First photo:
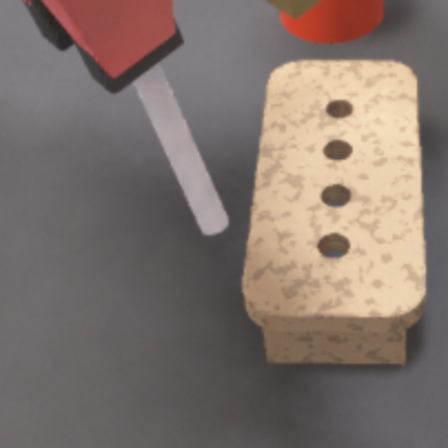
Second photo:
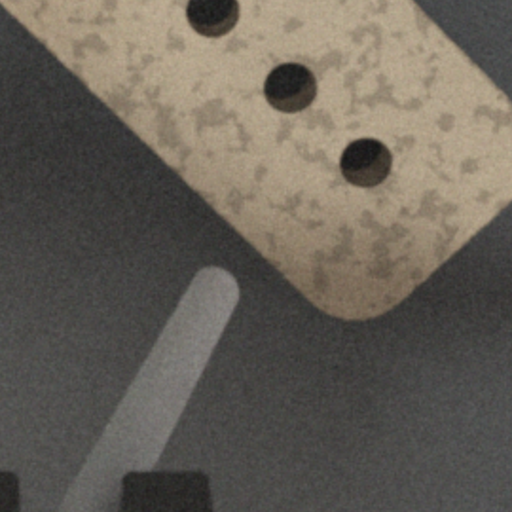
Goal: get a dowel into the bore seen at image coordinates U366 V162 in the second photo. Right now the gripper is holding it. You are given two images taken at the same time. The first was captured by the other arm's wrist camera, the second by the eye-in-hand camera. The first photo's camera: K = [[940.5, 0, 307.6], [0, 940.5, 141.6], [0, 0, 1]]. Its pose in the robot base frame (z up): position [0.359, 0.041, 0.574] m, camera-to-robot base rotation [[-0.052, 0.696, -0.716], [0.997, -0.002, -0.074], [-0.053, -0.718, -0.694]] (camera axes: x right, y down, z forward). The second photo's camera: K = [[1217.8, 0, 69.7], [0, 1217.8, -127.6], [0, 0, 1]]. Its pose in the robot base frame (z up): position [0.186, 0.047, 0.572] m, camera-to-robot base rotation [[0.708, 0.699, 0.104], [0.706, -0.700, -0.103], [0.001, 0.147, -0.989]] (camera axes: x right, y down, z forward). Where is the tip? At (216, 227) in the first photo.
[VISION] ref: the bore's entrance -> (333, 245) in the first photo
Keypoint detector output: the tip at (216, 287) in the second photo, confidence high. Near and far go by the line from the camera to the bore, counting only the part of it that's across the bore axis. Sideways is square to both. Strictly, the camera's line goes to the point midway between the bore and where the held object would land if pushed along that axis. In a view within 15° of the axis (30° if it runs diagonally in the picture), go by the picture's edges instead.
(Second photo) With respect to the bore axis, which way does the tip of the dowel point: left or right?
Right
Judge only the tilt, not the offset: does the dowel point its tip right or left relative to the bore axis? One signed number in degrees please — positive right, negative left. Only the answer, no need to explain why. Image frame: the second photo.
20.5
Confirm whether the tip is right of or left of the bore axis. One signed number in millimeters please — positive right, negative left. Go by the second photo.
-21.2
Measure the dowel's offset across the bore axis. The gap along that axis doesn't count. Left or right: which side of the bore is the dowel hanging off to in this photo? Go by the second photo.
left
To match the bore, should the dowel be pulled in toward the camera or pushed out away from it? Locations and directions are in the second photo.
Pulled in
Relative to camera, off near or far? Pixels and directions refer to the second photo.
Far
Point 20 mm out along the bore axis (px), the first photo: (329, 170)
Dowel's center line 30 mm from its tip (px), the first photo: (153, 89)
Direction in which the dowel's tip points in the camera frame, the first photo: [0.31, 0.84, 0.45]
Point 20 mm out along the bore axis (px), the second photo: (415, 240)
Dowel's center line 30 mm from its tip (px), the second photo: (132, 442)
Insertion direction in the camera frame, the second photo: [0.00, -0.15, 0.99]
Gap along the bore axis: 2.3 mm
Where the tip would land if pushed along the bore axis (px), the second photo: (214, 277)
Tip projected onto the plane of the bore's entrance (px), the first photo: (217, 235)
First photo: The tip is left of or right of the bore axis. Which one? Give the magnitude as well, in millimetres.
Left, 21.3 mm
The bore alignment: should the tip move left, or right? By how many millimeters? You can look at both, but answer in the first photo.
Right, 21.3 mm
